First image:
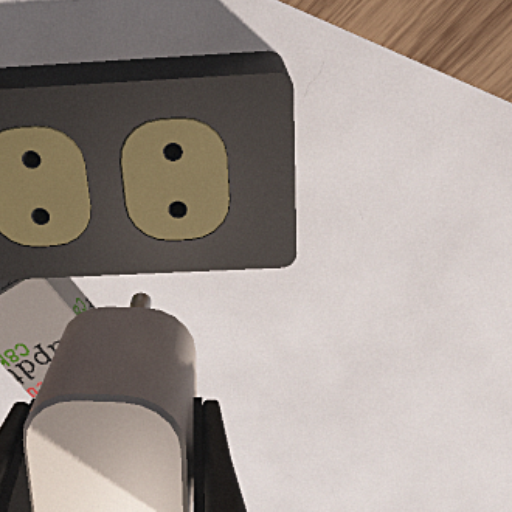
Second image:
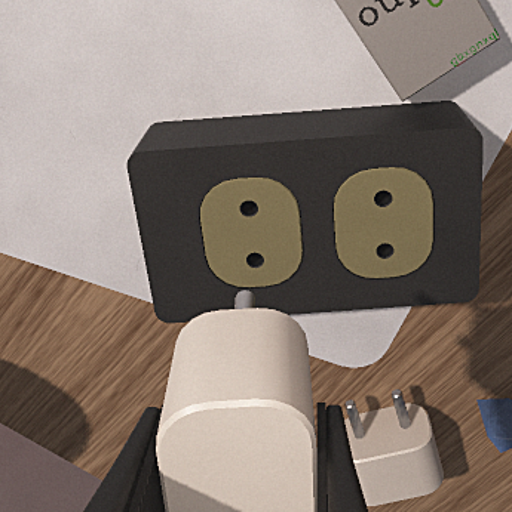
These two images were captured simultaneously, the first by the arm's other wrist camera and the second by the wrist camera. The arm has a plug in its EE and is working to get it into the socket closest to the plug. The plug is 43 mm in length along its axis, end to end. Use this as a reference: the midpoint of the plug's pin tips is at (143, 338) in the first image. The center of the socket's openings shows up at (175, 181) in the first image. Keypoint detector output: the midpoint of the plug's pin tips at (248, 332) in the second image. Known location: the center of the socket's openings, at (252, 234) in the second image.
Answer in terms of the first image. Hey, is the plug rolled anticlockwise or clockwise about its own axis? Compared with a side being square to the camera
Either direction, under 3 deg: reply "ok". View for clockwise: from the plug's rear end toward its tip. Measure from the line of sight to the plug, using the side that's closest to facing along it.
anticlockwise
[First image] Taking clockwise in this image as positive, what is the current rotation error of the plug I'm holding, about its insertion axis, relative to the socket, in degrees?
+3°
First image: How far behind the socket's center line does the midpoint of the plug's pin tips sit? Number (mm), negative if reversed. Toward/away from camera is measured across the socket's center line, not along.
10
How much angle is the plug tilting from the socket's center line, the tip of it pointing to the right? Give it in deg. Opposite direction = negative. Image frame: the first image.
2
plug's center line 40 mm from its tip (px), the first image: (110, 482)
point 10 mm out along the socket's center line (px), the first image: (173, 194)
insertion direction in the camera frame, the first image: [0.04, -0.35, 0.94]
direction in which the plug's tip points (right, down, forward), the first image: [0.08, -0.33, 0.94]
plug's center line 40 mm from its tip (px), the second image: (241, 479)
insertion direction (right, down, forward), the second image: [-0.02, -0.37, 0.93]
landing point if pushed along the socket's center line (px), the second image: (262, 208)
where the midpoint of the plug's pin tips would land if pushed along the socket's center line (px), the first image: (164, 209)
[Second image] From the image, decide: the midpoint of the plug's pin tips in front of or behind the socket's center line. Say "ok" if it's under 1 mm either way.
in front
